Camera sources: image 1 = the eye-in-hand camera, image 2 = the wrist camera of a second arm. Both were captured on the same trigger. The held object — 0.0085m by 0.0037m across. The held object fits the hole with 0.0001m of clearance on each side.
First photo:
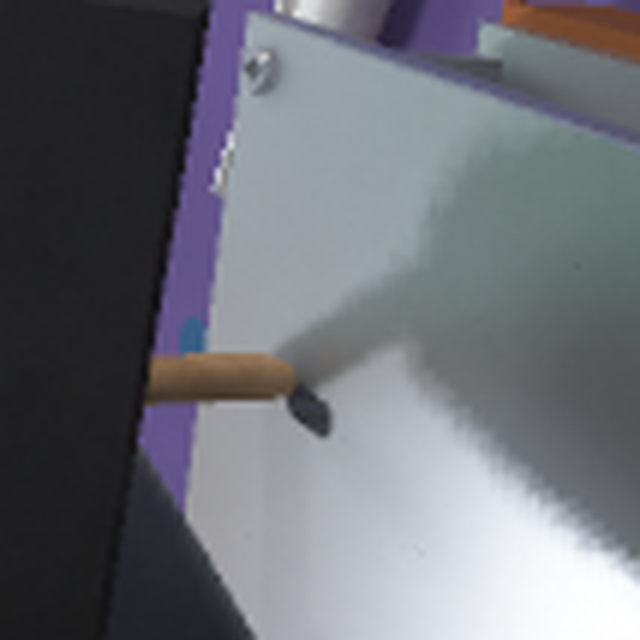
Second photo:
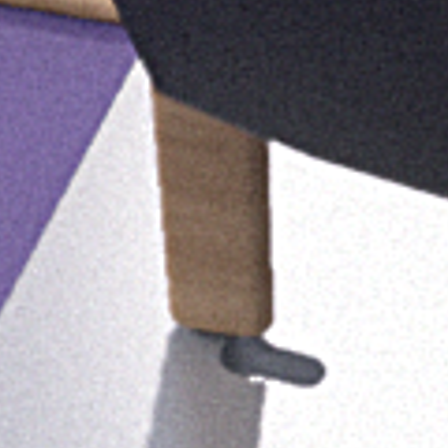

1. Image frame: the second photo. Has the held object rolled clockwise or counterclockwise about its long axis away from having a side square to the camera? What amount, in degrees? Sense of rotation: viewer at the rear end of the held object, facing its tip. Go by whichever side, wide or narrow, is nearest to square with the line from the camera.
15° clockwise

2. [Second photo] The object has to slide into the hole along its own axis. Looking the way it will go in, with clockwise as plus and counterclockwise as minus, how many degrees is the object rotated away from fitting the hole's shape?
-8°

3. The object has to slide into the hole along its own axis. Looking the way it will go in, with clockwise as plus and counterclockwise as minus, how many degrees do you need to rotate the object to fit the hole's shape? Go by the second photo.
+8°

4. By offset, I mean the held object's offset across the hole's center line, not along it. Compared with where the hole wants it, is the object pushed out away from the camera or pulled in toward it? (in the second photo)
Pushed out

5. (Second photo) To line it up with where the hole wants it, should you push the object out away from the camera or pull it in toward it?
Pull in

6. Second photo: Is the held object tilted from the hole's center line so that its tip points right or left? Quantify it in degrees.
1° right
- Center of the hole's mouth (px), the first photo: (309, 410)
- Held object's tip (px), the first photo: (277, 374)
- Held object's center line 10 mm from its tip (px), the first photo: (192, 378)
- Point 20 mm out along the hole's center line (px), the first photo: (134, 421)
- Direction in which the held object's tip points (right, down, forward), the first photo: [0.92, 0.03, 0.39]
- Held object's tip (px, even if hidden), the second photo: (222, 318)
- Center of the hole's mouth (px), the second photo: (273, 363)
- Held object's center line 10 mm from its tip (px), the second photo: (217, 226)
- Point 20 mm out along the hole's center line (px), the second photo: (270, 176)
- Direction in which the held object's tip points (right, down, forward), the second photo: [0.01, 0.51, 0.86]
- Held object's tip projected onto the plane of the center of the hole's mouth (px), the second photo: (223, 328)
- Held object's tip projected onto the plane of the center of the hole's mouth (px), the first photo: (286, 373)

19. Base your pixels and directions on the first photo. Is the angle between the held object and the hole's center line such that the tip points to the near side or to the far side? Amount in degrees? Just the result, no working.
1° to the near side

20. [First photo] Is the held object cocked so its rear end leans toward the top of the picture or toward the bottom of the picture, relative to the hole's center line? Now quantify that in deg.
0°
